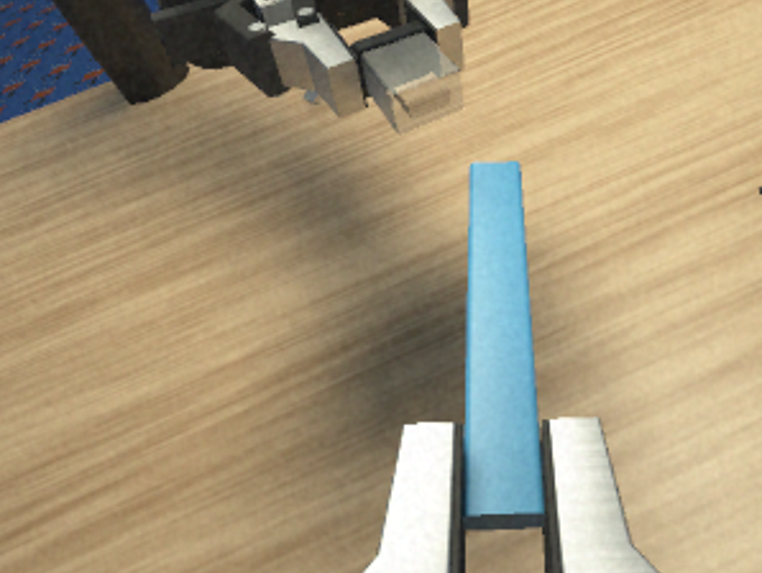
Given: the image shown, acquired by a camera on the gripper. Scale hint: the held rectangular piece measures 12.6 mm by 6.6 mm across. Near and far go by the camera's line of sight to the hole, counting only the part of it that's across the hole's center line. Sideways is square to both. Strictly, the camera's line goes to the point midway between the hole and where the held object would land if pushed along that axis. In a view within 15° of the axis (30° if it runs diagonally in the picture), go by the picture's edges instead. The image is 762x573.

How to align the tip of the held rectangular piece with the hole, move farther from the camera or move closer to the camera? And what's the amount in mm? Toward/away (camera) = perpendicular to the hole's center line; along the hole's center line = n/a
1.0 mm closer
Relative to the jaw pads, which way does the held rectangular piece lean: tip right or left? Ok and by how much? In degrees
0.0°
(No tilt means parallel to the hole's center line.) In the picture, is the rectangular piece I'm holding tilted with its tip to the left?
No
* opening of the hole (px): (429, 103)
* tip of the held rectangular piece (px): (495, 171)
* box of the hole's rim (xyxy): [407, 85, 450, 120]
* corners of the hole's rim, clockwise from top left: (407, 102), (448, 85), (450, 104), (410, 120)
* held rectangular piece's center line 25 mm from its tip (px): (497, 255)
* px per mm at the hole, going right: 3.6
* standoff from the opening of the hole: 32.5 mm
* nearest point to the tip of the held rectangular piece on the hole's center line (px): (488, 174)
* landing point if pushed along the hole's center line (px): (436, 101)
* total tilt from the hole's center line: 30.1°
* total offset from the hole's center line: 2.0 mm
